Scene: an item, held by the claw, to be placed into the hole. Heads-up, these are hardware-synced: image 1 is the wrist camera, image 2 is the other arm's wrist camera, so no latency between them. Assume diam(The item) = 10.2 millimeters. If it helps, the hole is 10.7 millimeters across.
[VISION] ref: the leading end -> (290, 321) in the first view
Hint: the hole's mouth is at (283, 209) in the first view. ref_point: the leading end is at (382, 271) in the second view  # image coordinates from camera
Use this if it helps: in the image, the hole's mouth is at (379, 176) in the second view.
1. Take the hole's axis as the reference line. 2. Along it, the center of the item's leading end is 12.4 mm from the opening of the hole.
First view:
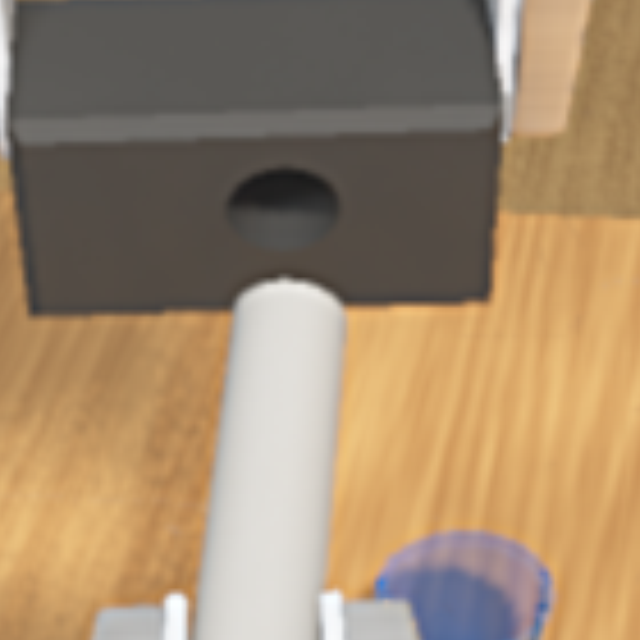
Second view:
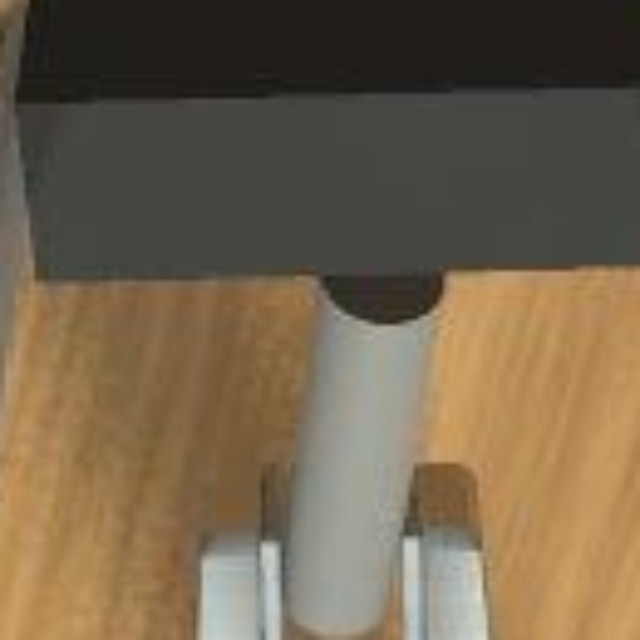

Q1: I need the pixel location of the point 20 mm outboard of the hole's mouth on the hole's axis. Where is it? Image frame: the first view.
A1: (292, 371)
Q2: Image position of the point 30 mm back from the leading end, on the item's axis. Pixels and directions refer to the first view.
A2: (260, 605)
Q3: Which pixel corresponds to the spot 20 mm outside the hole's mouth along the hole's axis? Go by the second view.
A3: (383, 355)
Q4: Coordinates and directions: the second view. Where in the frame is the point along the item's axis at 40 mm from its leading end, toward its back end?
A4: (334, 579)
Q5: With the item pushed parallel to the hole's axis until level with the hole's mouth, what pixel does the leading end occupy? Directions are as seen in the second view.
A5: (380, 158)
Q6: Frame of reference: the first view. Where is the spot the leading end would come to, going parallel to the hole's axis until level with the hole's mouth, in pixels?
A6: (284, 223)
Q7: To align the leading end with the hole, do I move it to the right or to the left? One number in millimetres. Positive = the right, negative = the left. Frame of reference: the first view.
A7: -0.1
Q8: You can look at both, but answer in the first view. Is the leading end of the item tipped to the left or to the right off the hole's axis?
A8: right
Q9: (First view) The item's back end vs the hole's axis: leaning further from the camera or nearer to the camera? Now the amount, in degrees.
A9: further, 1.3 degrees
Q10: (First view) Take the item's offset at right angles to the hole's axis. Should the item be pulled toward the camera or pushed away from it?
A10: pulled
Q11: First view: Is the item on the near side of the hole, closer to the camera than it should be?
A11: No
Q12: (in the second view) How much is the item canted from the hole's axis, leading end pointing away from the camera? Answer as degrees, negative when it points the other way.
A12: -1.4
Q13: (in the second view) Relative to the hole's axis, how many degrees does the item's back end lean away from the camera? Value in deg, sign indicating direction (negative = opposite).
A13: 1.4
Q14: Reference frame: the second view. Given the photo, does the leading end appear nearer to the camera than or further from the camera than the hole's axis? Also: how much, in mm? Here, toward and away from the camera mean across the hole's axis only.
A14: further, 1.8 mm
